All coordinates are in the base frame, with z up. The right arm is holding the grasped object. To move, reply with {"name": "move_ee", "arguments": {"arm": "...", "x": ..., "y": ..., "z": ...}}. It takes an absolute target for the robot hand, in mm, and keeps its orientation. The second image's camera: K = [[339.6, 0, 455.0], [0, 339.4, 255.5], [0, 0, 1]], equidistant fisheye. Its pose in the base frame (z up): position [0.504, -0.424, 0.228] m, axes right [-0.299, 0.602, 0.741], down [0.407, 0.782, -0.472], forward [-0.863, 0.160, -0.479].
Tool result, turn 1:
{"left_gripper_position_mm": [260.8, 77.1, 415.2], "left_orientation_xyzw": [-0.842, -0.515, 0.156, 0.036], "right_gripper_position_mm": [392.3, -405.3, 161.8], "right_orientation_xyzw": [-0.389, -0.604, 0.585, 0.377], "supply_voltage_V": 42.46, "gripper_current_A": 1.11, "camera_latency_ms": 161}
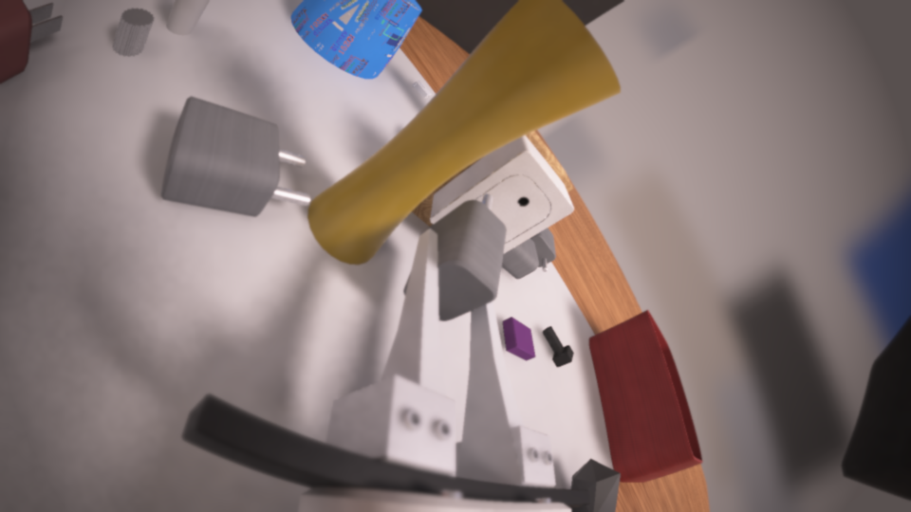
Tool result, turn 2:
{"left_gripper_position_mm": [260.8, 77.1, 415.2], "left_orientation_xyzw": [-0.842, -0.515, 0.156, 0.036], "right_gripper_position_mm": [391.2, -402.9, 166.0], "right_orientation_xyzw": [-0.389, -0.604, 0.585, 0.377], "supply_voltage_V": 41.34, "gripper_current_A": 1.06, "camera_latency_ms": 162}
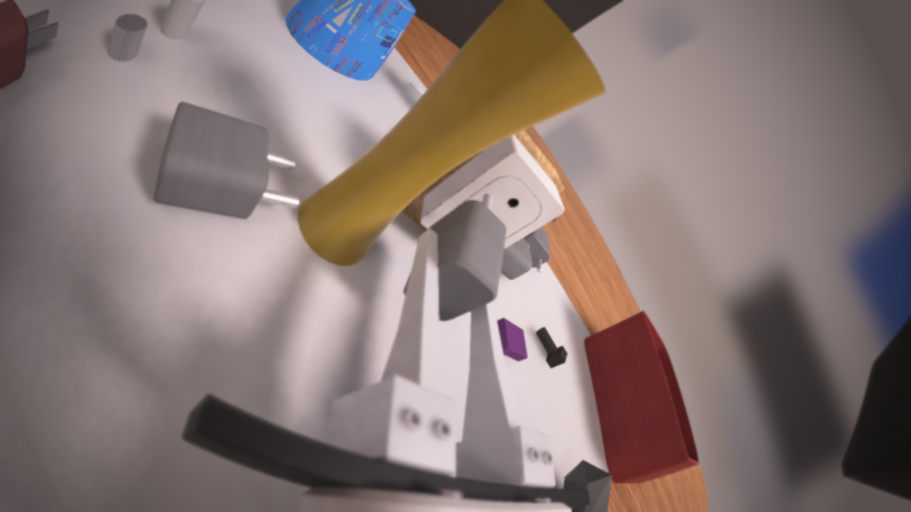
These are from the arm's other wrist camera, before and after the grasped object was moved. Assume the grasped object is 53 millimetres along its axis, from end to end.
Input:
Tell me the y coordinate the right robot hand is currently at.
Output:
-402.9
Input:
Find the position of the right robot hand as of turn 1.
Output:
[392.3, -405.3, 161.8]
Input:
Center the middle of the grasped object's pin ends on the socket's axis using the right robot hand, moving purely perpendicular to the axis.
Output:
{"name": "move_ee", "arguments": {"arm": "right", "x": 385.8, "y": -391.0, "z": 170.5}}
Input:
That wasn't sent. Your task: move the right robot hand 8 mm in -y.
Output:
{"name": "move_ee", "arguments": {"arm": "right", "x": 391.2, "y": -410.9, "z": 166.0}}
